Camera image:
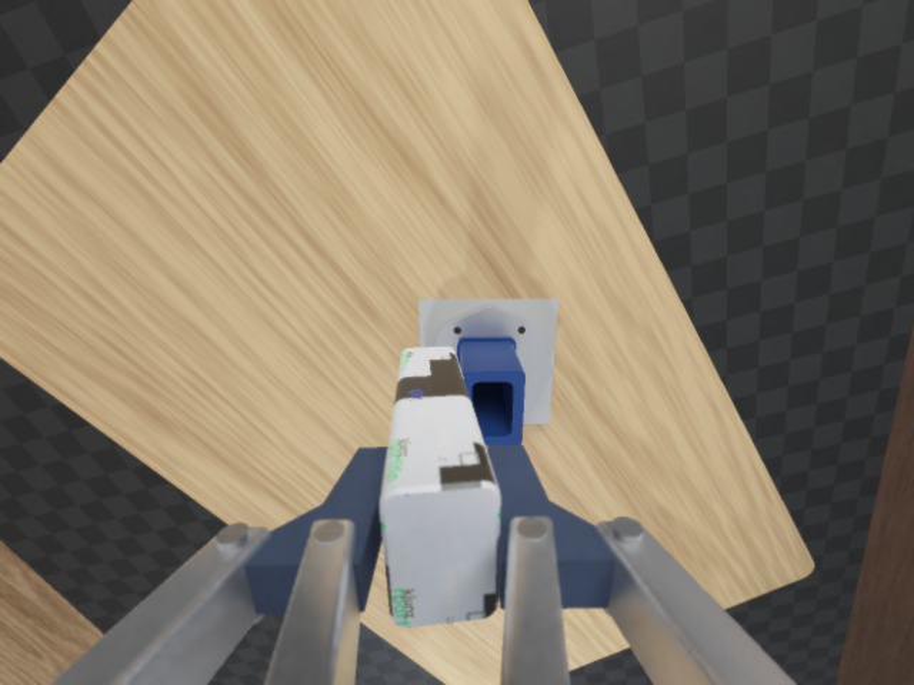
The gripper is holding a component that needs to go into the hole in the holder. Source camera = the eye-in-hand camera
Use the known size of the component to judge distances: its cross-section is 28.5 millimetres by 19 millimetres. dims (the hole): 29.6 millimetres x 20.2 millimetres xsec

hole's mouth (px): [492, 409]
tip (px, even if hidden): [429, 384]
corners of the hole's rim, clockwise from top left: [471, 382], [513, 381], [511, 436], [471, 436]
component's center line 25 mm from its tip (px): [432, 414]
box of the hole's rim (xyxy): [471, 381, 513, 436]
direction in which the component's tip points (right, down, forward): [-0.12, -0.30, 0.95]
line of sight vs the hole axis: 27 degrees
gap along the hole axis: 43.8 mm
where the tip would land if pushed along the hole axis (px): [437, 347]

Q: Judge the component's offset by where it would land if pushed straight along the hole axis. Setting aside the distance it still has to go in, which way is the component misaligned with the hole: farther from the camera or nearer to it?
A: Nearer

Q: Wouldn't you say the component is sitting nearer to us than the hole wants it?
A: Yes

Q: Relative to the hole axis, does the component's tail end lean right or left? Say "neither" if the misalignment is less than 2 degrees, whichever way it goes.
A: right

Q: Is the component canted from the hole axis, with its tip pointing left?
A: yes

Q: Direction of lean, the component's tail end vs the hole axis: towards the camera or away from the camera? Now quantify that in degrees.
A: 2 degrees towards

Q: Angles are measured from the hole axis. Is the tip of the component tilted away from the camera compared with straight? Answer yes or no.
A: yes

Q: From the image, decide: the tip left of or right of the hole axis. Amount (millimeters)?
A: 25.7 mm left

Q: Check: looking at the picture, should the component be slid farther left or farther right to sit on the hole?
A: Farther right

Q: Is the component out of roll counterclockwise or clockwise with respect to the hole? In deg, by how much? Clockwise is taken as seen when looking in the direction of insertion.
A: 0 degrees
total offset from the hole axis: 41.5 mm
